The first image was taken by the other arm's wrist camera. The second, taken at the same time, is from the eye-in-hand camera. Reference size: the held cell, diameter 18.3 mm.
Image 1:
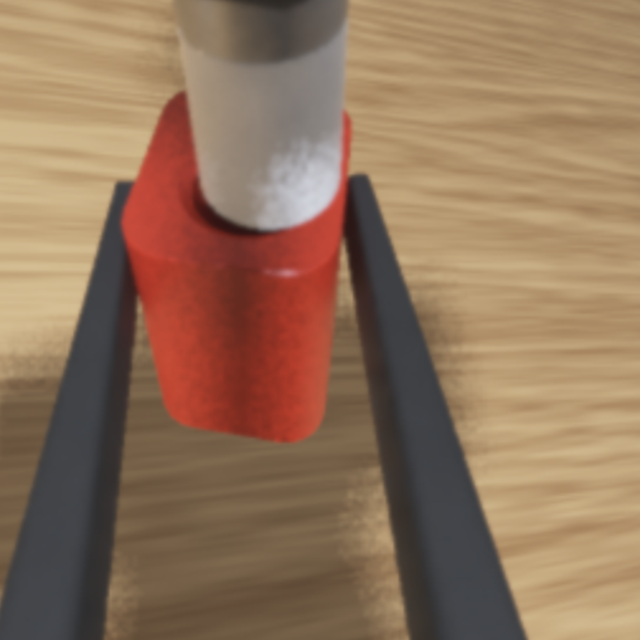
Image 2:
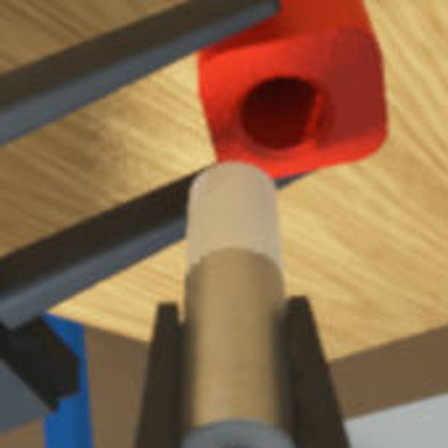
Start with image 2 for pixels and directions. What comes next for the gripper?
Shift the held cell 12.2 mm right and 6.9 mm towards the camera. Then push it straight in.
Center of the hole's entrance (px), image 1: [248, 181]
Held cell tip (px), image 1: [269, 174]
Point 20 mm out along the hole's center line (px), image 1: [244, 89]
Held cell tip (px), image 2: [233, 197]
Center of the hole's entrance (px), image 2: [282, 119]
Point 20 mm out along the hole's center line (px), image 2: [291, 172]
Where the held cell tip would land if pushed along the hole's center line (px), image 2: [230, 151]
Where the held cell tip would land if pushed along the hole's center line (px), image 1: [271, 251]
